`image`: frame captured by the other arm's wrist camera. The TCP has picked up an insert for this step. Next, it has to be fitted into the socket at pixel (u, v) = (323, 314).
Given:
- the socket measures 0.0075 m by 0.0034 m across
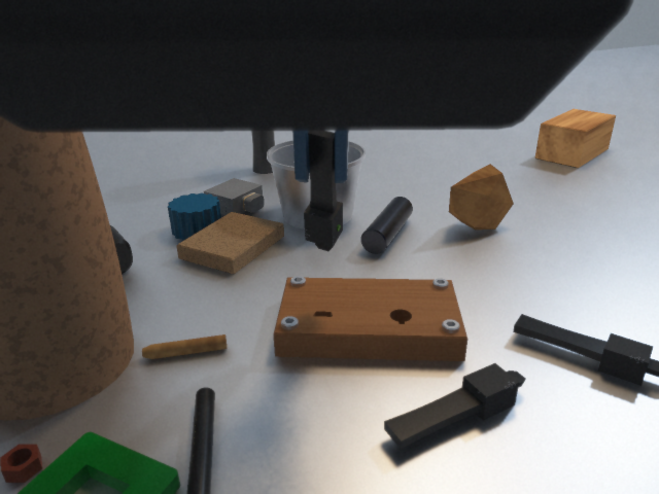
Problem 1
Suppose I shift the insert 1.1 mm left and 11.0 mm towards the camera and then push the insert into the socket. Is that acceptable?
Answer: Not yet. Swing the insert's back end 18° away from the camera, pivoting on its leading end. Turn it 20° counterclockwise, as seen from its back end. Then make that move, and guide it straight in.
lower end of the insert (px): (324, 248)
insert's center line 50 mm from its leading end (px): (322, 140)
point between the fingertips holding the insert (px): (322, 176)
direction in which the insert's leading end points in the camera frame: [0.01, 0.69, 0.72]
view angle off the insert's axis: 44°
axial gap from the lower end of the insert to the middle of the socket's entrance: 22.7 mm
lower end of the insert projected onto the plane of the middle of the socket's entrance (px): (325, 298)
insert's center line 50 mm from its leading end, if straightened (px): (321, 119)
